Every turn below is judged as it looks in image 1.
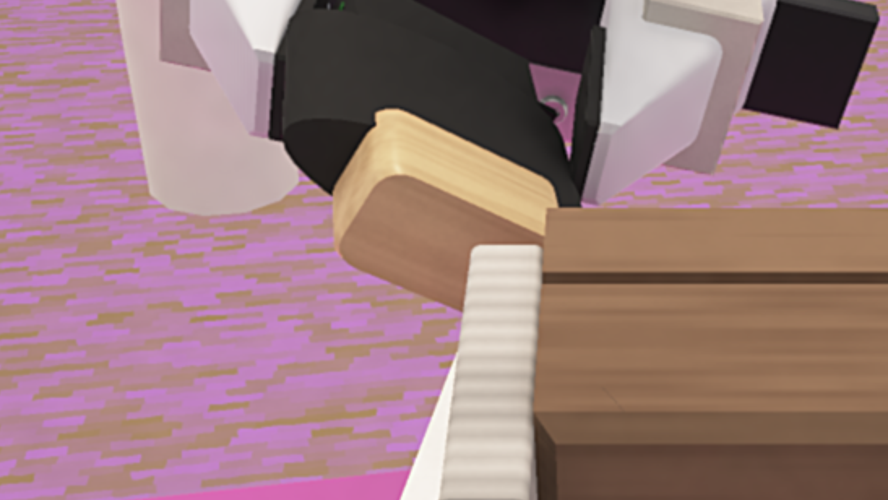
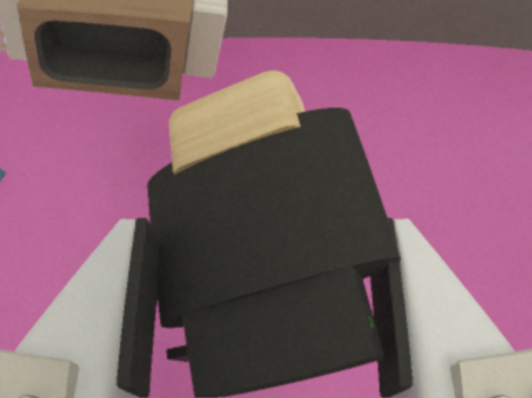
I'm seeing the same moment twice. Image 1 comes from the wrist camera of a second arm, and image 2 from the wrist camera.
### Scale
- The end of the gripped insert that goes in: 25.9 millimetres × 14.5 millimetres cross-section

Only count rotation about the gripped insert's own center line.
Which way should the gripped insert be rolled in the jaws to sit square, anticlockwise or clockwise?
Anticlockwise
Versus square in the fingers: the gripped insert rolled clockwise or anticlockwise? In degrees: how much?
Clockwise, 21°
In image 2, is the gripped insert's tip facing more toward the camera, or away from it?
Away
